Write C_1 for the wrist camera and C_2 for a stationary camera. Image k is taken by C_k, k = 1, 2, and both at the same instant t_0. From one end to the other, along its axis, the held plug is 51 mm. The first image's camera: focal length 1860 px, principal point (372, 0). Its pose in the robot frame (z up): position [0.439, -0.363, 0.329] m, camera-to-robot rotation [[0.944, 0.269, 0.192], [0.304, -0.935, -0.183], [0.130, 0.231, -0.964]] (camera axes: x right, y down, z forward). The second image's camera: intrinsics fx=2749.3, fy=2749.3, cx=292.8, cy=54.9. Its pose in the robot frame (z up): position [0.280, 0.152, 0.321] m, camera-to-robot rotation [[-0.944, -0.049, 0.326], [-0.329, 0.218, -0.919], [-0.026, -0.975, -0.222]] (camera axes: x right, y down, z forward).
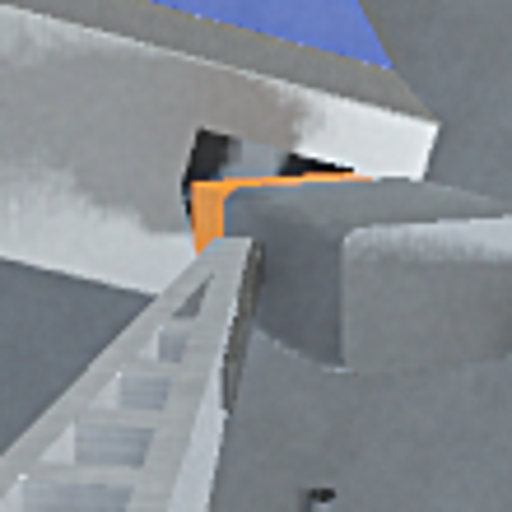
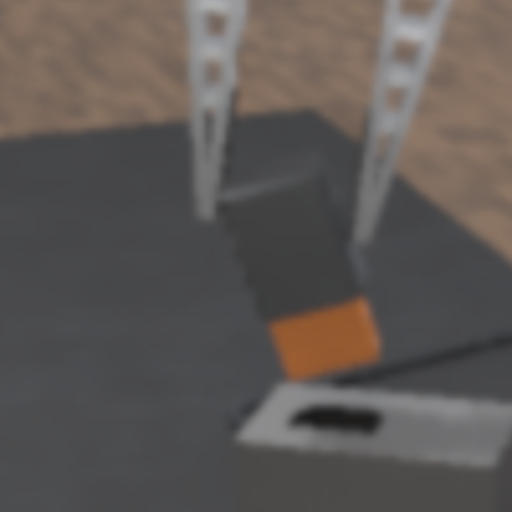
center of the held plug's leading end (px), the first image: (273, 230)
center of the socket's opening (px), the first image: (262, 197)
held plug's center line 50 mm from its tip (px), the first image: (441, 292)
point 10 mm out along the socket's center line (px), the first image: (269, 217)
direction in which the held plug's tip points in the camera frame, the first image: [-0.40, -0.01, 0.92]
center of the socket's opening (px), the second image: (338, 418)
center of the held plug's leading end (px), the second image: (335, 355)
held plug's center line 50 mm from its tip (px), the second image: (270, 178)
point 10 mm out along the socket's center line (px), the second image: (336, 379)
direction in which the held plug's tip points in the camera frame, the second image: [0.31, 0.87, 0.40]
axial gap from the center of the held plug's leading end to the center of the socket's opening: 16.2 mm
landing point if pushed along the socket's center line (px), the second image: (338, 418)
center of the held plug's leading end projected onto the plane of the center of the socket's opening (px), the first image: (261, 197)
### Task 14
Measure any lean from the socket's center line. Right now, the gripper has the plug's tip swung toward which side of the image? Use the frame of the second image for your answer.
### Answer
Right
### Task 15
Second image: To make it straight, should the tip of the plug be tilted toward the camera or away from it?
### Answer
The tip should be tilted 7° toward the camera.
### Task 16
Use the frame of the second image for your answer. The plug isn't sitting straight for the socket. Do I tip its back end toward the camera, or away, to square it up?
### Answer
Away
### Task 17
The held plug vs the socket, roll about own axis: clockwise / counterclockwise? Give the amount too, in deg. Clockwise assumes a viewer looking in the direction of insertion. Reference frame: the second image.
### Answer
counterclockwise, 15 degrees
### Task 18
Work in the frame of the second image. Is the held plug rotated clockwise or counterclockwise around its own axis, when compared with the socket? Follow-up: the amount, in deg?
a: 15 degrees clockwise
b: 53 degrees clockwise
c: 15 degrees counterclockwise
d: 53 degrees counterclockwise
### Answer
c
